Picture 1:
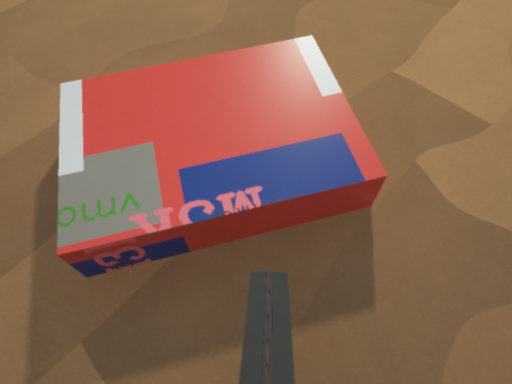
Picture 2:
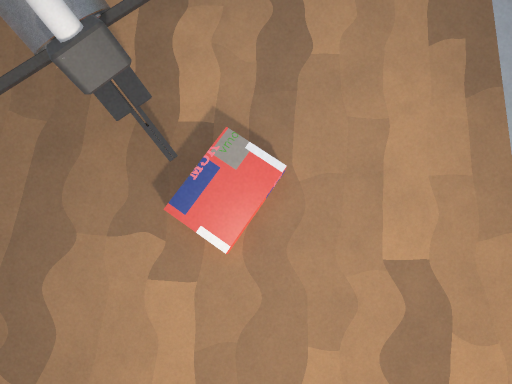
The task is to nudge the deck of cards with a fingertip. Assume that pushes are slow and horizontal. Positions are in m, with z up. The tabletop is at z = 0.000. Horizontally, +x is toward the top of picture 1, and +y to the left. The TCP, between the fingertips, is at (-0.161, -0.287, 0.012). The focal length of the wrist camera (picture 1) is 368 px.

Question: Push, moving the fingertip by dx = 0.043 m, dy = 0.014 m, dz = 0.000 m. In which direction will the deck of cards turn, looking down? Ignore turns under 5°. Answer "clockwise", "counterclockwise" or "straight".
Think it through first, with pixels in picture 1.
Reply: The push goes from (268, 305) to (218, 152).
In picture 1, it goes mostly up.
The center of mass is at (211, 143). Projected to the push's height, it's at (210, 135).
The push's line passes through the center of mass.
Pushing up, through the center of mass, slides it with almost no turn.
Answer: straight

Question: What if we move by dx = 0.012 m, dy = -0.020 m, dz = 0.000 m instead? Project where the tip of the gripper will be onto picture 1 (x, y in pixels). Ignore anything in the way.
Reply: (350, 253)
